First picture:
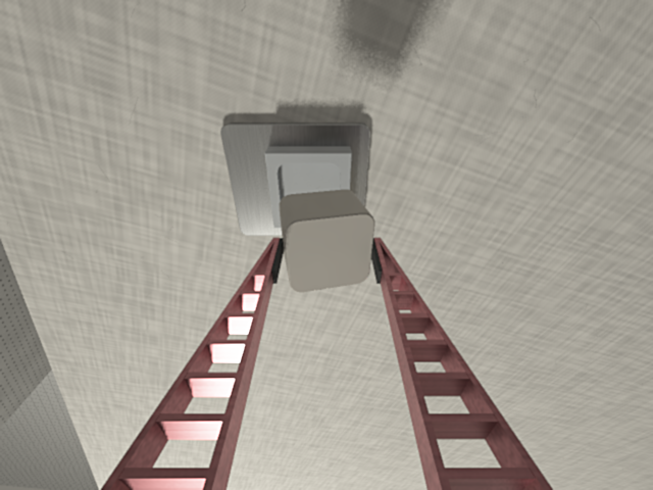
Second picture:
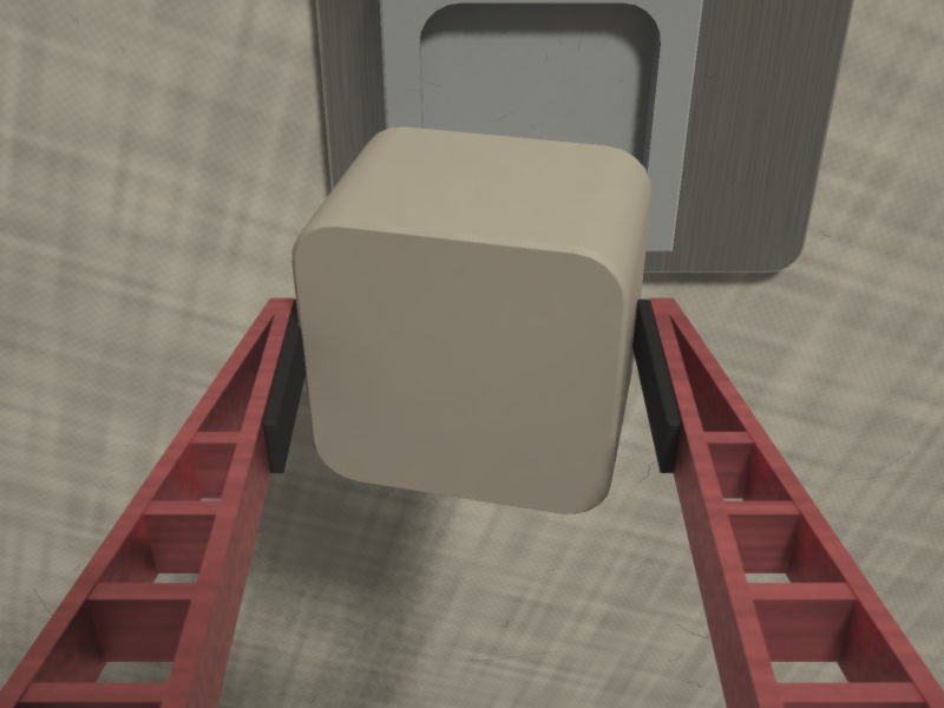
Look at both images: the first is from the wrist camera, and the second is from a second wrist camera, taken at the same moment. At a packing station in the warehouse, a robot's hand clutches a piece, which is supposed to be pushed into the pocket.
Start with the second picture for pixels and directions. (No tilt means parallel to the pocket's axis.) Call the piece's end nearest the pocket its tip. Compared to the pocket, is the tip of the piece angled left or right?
Right.
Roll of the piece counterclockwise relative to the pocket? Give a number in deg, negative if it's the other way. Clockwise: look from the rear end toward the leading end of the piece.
0
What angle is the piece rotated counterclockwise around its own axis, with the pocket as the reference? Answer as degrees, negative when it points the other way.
0
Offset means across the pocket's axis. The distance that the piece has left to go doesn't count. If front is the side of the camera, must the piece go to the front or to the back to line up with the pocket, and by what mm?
To the front, 1.0 mm.
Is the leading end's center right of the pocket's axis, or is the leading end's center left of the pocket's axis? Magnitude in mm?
6.5 mm left
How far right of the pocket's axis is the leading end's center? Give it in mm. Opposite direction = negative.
-6.5
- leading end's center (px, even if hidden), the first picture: (318, 226)
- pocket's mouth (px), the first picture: (309, 193)
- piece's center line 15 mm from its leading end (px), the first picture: (325, 243)
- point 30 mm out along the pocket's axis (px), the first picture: (306, 217)
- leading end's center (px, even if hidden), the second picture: (502, 265)
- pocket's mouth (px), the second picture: (537, 119)
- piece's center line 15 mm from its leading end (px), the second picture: (475, 331)
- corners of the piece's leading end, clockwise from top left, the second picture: (364, 125), (651, 152), (626, 391), (379, 357)
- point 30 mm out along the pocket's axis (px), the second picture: (548, 208)
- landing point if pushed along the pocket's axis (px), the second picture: (496, 129)
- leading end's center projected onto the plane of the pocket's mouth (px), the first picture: (320, 190)
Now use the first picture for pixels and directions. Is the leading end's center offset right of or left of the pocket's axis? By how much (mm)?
6.2 mm right
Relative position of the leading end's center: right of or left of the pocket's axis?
right
